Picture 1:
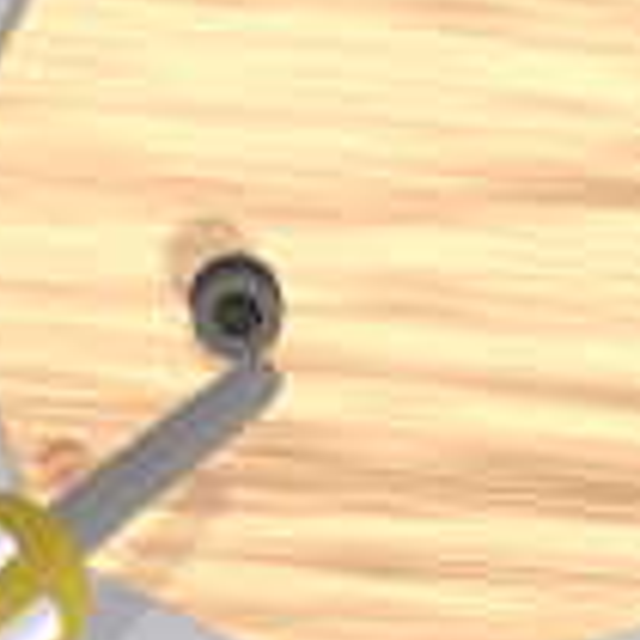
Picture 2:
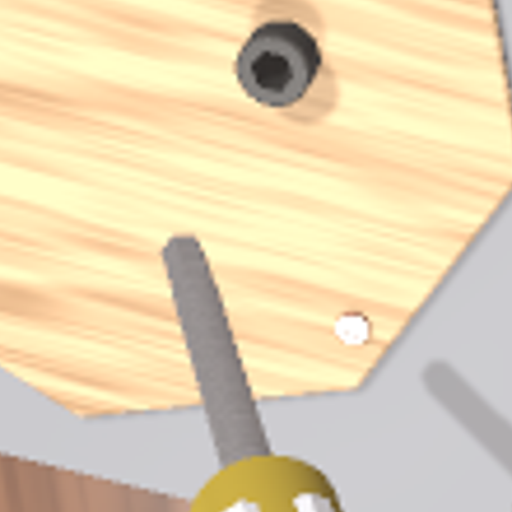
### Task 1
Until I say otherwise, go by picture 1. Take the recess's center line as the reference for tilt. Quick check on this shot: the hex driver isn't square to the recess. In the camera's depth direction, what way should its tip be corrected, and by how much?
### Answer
Toward the camera, 5.2°
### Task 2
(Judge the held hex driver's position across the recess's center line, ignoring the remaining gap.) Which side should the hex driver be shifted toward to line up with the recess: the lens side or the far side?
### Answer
the far side
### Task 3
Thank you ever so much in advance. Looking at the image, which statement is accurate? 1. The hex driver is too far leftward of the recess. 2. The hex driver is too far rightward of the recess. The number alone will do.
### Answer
2
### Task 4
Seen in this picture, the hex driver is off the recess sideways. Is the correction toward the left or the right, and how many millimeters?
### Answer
Toward the left, 1.2 mm
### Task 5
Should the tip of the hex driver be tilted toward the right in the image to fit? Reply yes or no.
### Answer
no
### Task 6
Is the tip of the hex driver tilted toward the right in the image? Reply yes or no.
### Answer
yes
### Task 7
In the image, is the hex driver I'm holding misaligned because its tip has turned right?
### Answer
Yes
